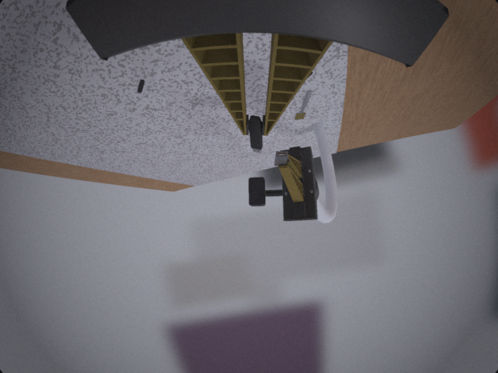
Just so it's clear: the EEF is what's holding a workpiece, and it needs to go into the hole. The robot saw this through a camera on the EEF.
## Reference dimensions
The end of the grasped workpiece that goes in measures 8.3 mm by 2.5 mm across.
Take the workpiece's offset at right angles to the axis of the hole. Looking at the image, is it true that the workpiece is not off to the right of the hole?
Yes
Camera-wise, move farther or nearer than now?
Farther
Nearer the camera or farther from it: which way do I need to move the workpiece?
Farther from it.
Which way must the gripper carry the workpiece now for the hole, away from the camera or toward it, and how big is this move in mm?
Away from the camera, 7 mm.
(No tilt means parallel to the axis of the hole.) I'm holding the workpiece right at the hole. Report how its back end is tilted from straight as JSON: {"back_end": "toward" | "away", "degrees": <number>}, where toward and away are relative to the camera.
{"back_end": "away", "degrees": 8}
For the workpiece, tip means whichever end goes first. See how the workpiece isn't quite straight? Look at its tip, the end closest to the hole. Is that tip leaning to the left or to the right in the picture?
Right
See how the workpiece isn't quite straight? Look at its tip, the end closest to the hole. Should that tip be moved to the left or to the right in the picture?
Left
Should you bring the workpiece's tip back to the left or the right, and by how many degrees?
The left, 3°
